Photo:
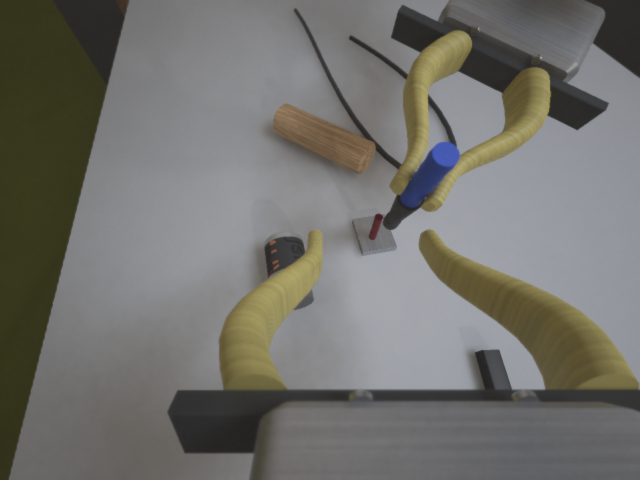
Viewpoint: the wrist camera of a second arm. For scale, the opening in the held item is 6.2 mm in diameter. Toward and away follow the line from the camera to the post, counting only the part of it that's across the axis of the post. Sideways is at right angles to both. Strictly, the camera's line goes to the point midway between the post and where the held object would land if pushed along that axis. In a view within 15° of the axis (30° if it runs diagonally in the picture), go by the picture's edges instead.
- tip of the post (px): (379, 217)
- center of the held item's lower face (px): (390, 222)
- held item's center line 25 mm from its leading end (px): (400, 209)
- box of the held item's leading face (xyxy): [382, 215, 398, 230]
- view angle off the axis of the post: 37°
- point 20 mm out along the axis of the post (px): (385, 199)
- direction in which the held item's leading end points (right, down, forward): [-0.01, 0.25, 0.97]
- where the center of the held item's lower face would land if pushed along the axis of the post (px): (389, 225)
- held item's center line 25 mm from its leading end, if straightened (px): (399, 199)
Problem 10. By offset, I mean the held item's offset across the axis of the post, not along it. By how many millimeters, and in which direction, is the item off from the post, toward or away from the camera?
4.3 mm toward the camera
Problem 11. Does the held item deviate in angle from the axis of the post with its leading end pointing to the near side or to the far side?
far side
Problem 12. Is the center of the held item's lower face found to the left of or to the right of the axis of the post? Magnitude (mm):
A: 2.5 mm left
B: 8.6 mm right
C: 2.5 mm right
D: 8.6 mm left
B
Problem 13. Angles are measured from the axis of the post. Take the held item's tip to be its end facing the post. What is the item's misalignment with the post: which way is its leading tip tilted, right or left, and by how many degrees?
Left, 6 degrees
